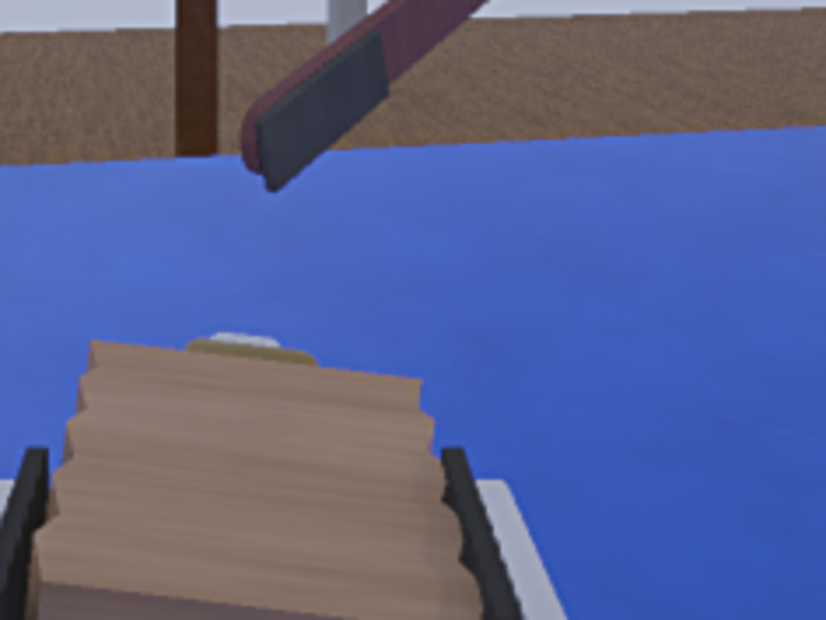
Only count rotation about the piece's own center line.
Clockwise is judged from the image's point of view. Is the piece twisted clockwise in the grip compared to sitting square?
Yes

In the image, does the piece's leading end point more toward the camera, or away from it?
Away

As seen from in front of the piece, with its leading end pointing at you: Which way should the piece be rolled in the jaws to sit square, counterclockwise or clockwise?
Clockwise
